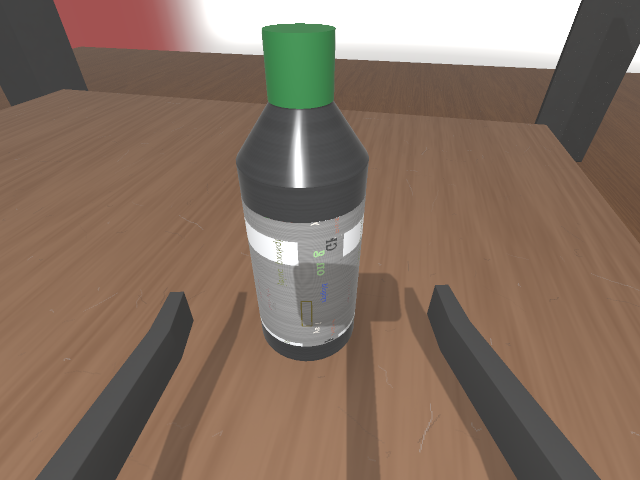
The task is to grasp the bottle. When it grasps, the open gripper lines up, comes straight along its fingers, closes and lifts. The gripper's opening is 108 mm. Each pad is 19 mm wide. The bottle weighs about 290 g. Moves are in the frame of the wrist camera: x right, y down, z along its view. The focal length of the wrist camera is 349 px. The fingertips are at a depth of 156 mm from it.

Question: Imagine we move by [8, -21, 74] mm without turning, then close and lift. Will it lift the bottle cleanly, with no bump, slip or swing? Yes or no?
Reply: Yes

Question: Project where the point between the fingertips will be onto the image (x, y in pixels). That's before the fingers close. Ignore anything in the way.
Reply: [325, 250]

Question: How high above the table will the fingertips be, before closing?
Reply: 42 mm
